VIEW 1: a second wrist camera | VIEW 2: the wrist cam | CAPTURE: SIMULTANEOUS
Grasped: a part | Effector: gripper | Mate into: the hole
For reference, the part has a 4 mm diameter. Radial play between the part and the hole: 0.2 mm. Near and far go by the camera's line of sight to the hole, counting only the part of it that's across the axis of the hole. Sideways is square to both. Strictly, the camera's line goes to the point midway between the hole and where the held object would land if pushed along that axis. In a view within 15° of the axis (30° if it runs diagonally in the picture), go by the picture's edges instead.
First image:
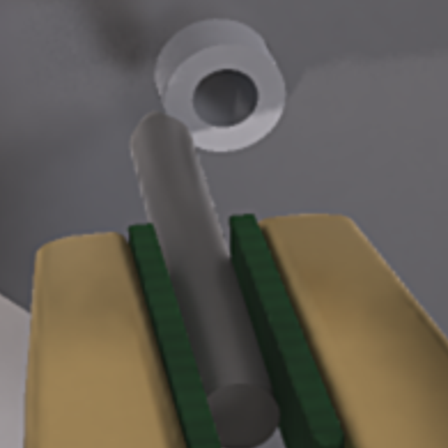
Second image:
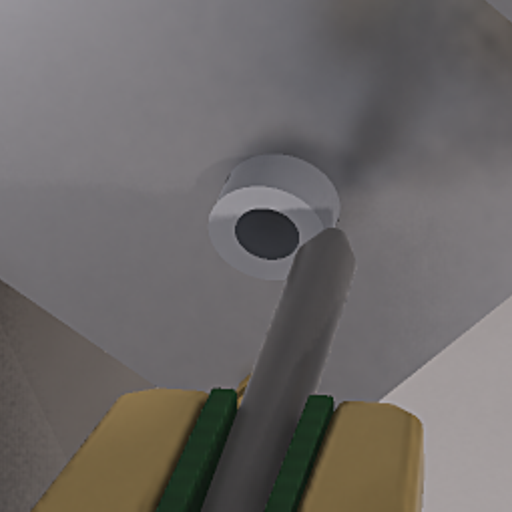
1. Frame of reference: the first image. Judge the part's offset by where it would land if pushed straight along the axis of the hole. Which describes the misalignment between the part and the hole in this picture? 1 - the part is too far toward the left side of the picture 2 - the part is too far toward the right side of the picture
1

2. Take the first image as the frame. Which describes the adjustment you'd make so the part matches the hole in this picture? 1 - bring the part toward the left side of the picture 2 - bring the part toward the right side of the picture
2

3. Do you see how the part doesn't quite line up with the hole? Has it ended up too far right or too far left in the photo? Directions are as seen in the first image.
It's ended up too far left.

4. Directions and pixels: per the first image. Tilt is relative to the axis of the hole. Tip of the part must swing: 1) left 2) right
1

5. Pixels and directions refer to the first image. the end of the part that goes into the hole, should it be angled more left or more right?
left

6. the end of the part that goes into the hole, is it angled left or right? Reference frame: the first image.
right
